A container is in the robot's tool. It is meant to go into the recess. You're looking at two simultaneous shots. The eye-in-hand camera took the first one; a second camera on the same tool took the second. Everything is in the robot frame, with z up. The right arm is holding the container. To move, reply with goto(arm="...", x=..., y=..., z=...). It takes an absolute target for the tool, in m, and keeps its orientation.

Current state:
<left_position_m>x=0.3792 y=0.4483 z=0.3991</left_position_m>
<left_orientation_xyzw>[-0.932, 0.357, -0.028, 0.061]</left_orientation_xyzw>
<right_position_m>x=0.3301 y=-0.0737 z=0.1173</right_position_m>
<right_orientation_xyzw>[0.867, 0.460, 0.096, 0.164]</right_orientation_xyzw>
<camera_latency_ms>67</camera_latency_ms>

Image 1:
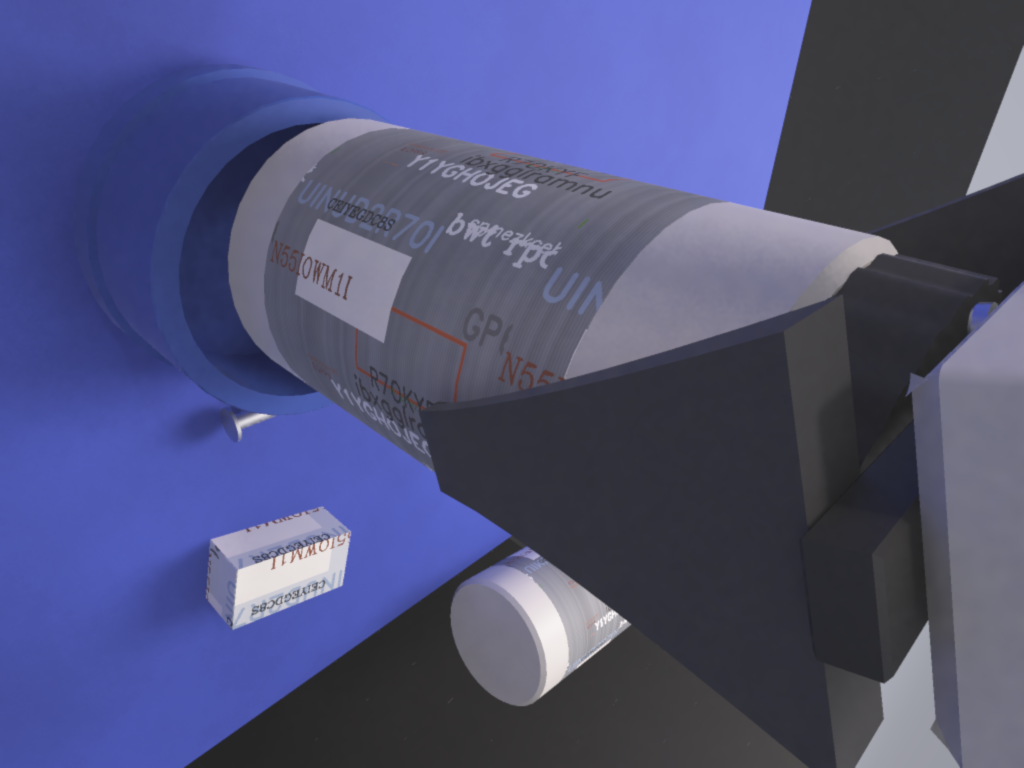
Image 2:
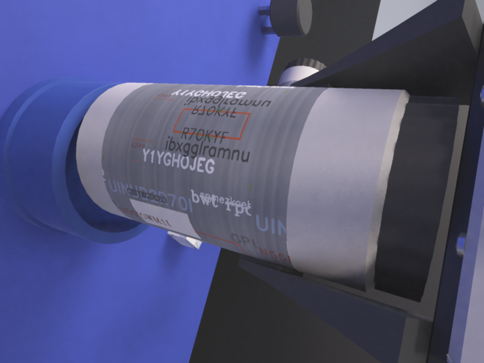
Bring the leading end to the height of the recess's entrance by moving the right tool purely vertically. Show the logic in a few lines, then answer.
Now at x=0.3301 y=-0.0737 z=0.1173
Move by x=0.0000 y=0.0000 z=-0.0028
x: 0.3301 + 0.0000 = 0.3301
y: -0.0737 + 0.0000 = -0.0737
z: 0.1173 - 0.0028 = 0.1145
Final answer: goto(arm="right", x=0.3301, y=-0.0737, z=0.1145)

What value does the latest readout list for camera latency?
67 ms

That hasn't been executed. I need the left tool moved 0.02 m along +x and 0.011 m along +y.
goto(arm="left", x=0.3992, y=0.4593, z=0.3991)
